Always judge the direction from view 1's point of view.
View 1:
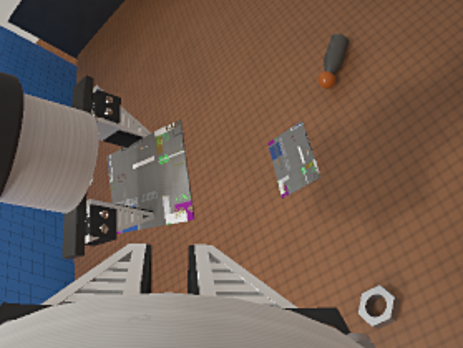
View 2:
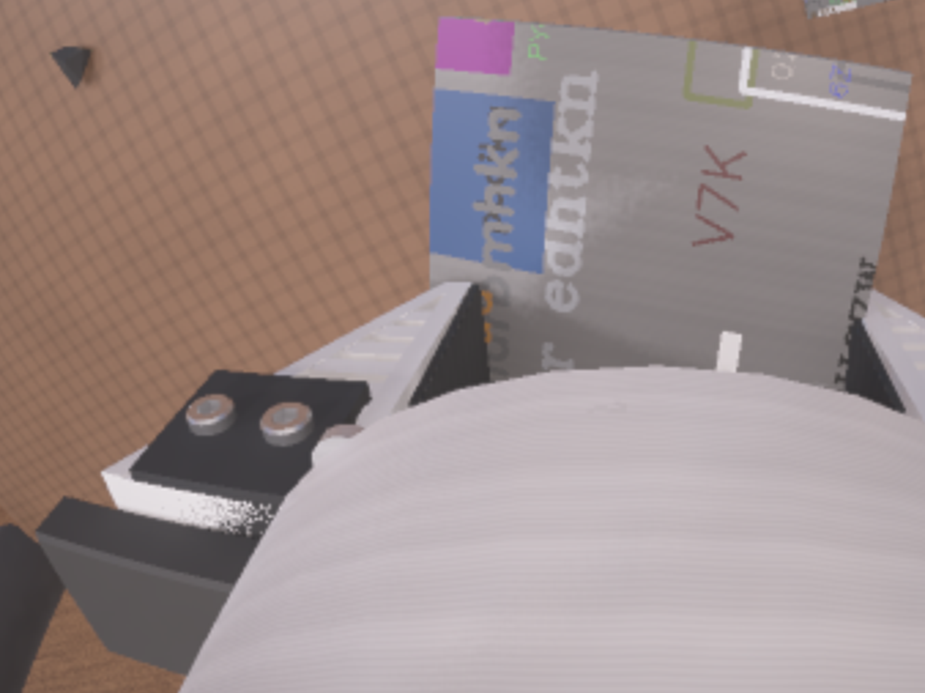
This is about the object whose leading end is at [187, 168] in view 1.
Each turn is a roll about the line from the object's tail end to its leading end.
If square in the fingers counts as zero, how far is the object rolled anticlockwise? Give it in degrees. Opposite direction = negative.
12

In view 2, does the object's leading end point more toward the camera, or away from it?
Away

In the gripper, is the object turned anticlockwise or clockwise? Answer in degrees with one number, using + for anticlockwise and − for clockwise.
12
